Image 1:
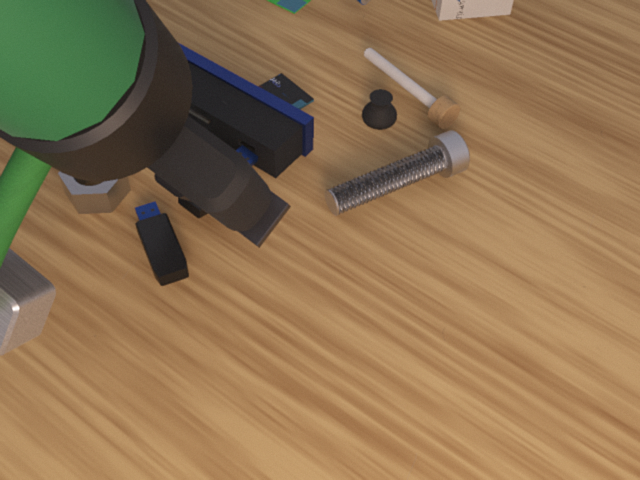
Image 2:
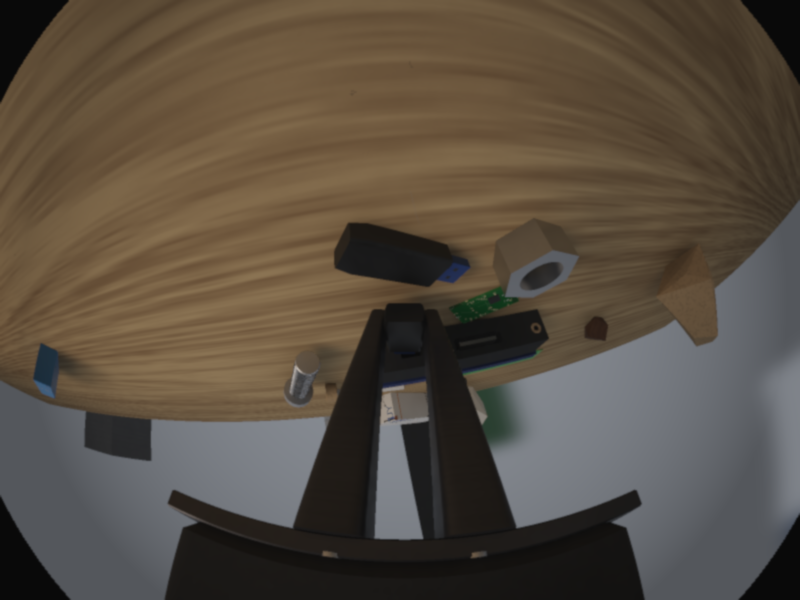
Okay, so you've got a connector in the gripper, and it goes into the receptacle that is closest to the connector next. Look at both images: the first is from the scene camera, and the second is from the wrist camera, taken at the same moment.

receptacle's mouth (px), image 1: (246, 146)
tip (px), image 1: (250, 153)
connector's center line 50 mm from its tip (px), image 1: (191, 205)
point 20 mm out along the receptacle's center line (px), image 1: (223, 166)
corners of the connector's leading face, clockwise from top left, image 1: (242, 144), (258, 156), (257, 161), (241, 149)
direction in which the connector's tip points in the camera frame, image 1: [0.59, -0.61, 0.52]
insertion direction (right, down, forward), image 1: [0.61, -0.63, 0.49]
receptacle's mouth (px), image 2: (411, 353)
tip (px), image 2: (404, 350)
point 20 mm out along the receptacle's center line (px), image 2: (412, 340)
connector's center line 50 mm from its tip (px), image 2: (404, 314)
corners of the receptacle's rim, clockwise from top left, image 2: (400, 350), (421, 347), (422, 355), (401, 358)
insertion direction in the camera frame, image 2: [-0.01, 0.50, 0.86]
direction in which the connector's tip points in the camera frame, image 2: [0.00, 0.47, 0.88]
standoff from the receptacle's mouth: 0.002 m
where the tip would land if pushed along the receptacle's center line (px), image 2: (404, 351)
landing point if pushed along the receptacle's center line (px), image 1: (251, 151)
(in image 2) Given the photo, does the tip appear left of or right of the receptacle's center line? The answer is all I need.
left
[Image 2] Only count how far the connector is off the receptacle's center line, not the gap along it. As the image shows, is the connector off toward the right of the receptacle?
No
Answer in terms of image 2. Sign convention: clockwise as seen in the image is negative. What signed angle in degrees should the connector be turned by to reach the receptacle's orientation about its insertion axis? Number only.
10
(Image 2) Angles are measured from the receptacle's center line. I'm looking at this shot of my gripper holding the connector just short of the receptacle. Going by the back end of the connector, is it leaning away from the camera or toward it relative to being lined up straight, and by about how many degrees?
Toward the camera, 2°
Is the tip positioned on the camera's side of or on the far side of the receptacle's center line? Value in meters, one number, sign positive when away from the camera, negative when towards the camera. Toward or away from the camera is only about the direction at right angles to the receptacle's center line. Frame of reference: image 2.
0.001
